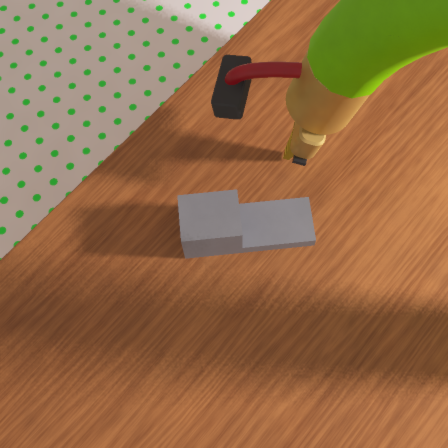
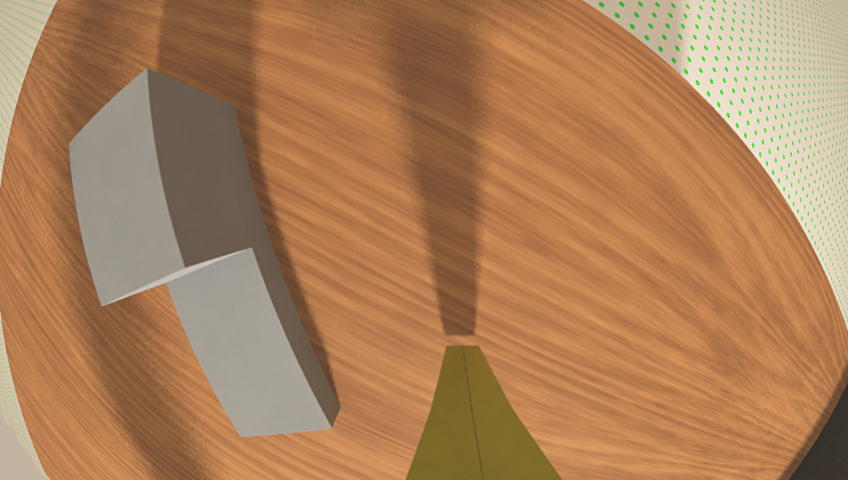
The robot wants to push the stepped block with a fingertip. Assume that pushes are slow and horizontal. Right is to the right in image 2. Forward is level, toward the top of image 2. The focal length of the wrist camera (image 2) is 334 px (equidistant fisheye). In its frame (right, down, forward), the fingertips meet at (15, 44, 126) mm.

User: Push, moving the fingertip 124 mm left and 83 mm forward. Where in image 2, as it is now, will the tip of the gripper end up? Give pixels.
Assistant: (180, 152)

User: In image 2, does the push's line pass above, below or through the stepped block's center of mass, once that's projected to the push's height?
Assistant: Above it

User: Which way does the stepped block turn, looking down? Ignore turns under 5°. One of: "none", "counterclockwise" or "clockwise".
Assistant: counterclockwise
